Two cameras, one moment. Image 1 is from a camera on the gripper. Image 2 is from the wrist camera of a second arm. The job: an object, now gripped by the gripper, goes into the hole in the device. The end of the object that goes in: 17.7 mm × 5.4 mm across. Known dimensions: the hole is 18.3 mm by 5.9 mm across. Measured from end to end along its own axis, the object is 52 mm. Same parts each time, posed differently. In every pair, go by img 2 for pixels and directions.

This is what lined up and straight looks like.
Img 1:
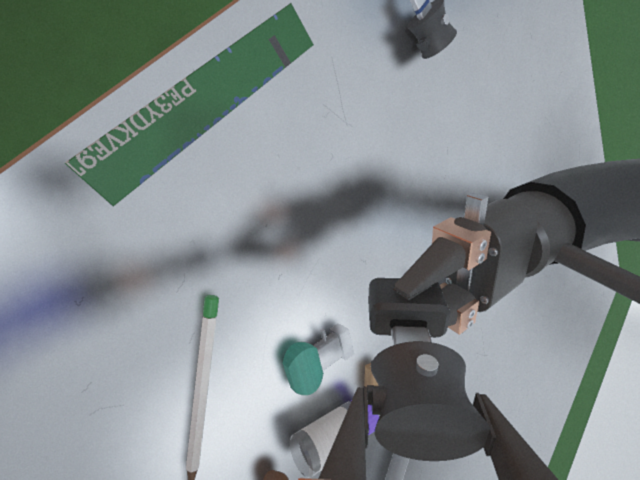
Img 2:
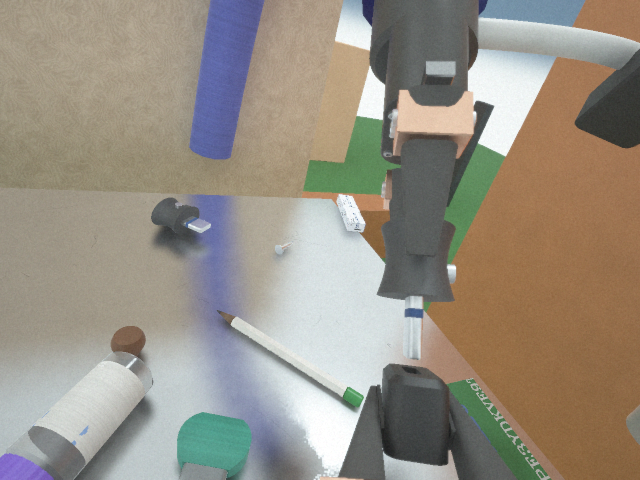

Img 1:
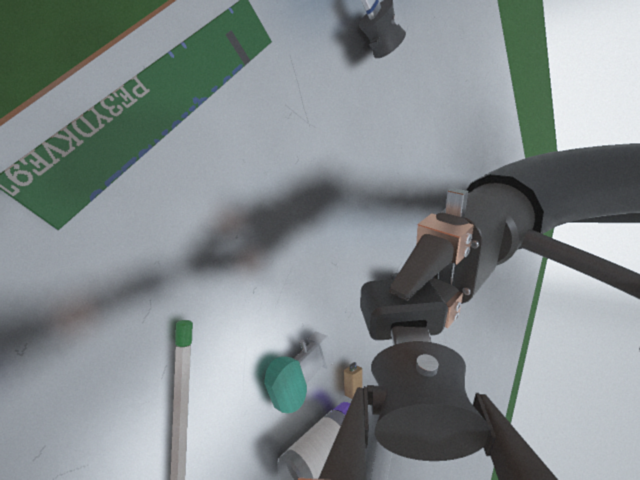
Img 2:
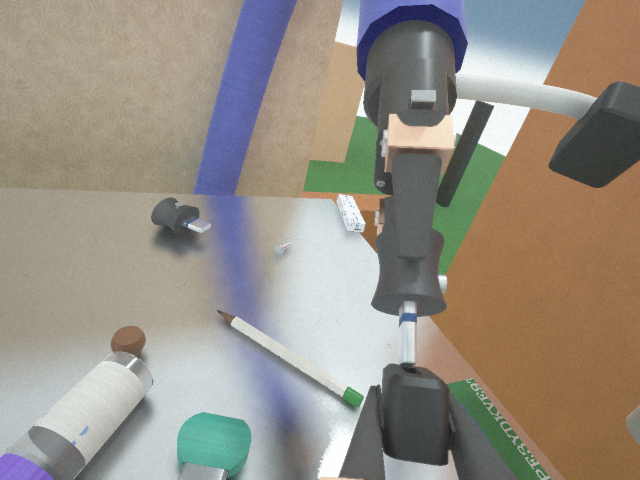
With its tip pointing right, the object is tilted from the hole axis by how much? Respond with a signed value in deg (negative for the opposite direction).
2
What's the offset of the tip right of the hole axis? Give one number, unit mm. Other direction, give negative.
-1.8
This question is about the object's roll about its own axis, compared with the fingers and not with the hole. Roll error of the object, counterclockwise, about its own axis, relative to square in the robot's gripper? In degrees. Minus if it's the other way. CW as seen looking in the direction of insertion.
0
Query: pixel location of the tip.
(406, 364)
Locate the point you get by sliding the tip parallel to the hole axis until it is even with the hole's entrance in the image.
(406, 369)
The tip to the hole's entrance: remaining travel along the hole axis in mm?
1.8 mm

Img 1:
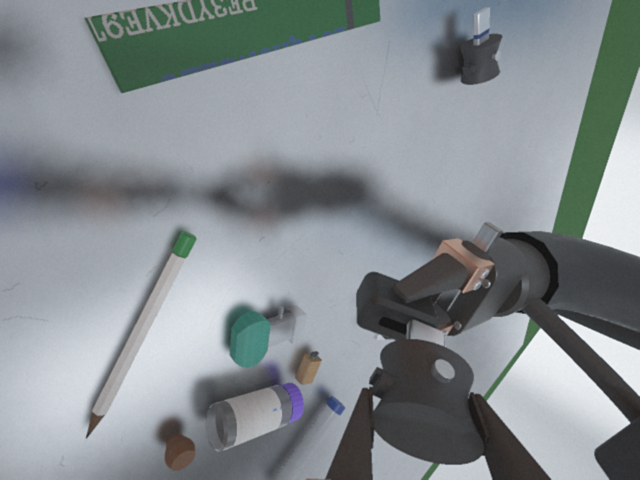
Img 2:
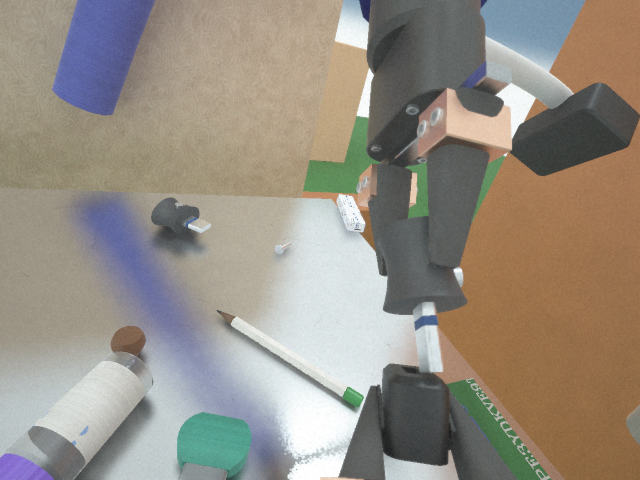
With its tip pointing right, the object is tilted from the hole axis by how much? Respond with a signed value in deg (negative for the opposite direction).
9
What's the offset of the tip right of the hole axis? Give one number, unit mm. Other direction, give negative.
7.3
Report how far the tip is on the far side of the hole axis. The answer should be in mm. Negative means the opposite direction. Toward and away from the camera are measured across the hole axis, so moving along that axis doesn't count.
-11.3
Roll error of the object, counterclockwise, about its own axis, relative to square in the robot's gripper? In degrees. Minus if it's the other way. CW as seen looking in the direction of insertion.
-19
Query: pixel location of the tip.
(431, 372)
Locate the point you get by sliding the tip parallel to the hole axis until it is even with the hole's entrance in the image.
(431, 377)
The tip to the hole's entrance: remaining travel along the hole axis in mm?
1.6 mm
